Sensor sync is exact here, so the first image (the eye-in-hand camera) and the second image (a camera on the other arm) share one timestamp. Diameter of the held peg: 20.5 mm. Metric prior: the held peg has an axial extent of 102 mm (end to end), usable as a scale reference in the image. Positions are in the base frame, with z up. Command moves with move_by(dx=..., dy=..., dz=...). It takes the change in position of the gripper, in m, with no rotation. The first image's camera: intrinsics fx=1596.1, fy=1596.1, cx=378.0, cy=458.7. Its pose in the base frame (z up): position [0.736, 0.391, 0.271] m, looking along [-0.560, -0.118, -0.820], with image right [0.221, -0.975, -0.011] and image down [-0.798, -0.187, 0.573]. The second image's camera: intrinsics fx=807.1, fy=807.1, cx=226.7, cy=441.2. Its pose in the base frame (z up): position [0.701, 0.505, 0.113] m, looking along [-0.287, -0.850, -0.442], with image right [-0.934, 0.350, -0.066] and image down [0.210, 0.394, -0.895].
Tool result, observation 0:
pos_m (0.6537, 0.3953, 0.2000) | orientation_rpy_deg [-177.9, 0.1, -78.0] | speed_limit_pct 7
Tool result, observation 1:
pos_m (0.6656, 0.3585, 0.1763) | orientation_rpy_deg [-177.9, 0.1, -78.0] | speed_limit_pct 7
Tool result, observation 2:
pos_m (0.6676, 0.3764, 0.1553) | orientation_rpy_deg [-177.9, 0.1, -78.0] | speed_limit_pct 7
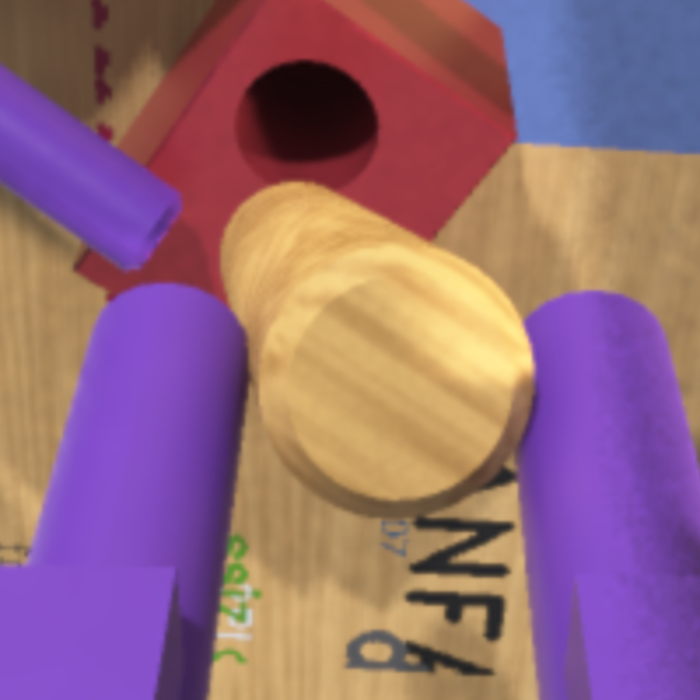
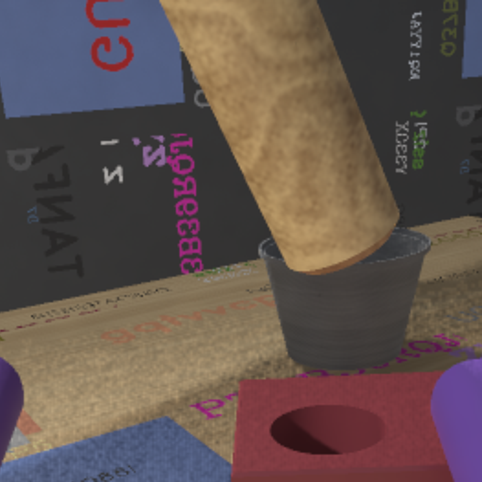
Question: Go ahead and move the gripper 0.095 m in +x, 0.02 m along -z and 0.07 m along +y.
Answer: move_by(dx=0.0950, dy=0.0700, dz=-0.0200)

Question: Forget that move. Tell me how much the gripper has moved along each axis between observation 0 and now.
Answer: (0.0139, -0.0189, -0.0447)

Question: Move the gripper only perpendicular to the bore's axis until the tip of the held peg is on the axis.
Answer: move_by(dx=0.0044, dy=0.0010, dz=0.0000)
